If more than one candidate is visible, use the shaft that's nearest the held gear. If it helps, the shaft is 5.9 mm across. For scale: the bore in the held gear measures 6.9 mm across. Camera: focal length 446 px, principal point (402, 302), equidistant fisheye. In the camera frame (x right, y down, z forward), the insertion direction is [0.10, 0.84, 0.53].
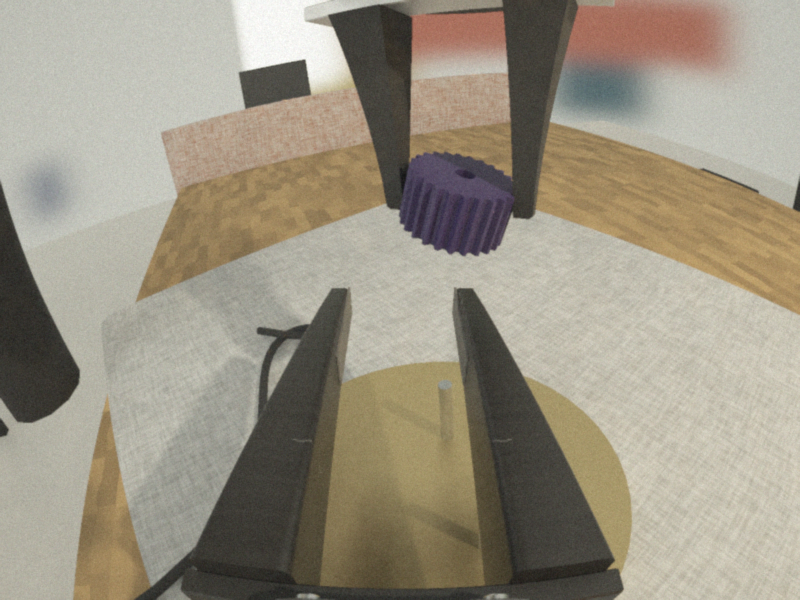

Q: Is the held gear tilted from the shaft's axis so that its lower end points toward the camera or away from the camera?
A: away

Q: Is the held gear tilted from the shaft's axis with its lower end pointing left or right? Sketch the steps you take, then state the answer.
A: Lower end at (450, 225)
20 mm back along its center line: (465, 174)
If it were straight, that would be at (447, 170)
The difference has a component of 17.2 px right
At about 3.04 px/mm, that's 17.2 / 3.04 = 5.7 mm
Its rear end leans asin(5.7 / 20) = 17° that way, so its lower end points left
Final answer: left

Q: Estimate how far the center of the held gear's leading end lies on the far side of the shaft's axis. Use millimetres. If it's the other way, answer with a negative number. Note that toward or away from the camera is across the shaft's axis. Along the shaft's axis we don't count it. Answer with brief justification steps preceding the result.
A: Lower end at (450, 225), shaft at (444, 384)
Gap along the axis ≈ 68.5 mm
Pushed straight on, it lands at (457, 373)
Its miss has a component of 10.3 px away from the camera
Scale that way ≈ 1.58 px/mm
Offset = 10.3 / 1.58 = 6.5 mm
Final answer: 6.5

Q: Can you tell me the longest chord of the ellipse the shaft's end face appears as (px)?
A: 14

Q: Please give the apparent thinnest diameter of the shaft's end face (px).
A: 9

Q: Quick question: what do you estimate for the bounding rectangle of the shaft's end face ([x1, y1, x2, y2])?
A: [438, 379, 451, 389]

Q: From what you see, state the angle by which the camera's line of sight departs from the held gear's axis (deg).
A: 61

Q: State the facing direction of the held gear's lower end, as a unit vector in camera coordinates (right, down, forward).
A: [-0.18, 0.75, 0.64]

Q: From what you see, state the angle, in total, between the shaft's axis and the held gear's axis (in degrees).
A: 18
